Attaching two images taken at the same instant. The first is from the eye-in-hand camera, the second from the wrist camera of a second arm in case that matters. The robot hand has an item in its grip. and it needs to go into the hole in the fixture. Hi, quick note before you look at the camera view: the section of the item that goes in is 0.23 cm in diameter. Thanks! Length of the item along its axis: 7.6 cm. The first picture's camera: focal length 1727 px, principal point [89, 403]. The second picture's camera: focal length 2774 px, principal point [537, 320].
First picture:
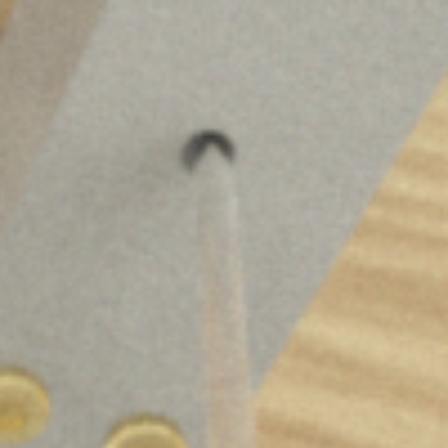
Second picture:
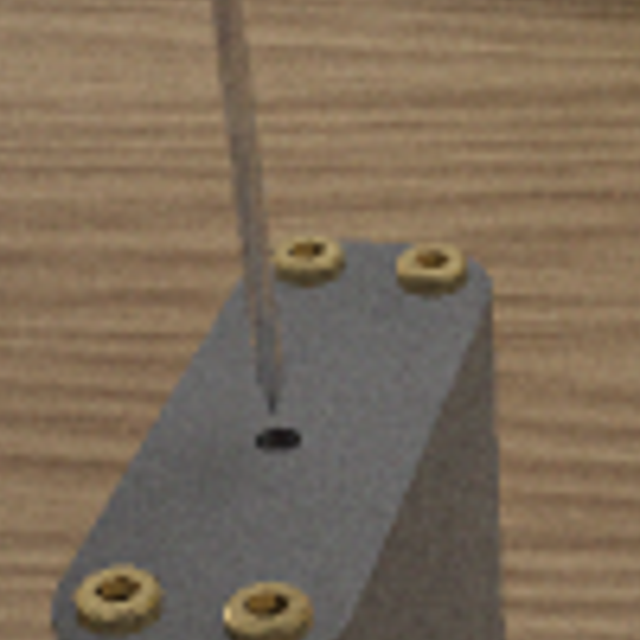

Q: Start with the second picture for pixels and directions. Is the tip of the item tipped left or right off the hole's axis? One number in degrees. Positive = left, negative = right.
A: -2

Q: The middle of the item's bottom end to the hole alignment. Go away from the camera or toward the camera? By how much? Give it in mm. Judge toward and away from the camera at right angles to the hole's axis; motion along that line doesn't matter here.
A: Toward, 1.3 mm

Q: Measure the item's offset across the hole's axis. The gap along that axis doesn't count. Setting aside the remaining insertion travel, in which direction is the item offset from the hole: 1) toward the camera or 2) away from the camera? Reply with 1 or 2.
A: 2

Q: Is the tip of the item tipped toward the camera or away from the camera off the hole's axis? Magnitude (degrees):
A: Away, 1°
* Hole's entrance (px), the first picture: [208, 154]
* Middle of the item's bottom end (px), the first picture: [211, 146]
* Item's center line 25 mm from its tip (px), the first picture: [226, 384]
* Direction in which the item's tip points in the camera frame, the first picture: [0.02, -0.60, 0.80]
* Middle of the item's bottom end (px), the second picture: [275, 415]
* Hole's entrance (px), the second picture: [278, 439]
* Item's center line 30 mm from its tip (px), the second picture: [232, 54]
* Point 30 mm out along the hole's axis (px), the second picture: [247, 74]
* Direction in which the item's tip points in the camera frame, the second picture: [0.05, 0.85, 0.53]
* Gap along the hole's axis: 1.3 mm
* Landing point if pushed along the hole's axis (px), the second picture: [276, 430]
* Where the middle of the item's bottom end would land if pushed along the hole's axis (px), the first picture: [209, 136]

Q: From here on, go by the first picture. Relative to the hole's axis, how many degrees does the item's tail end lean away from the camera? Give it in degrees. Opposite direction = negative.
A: 1
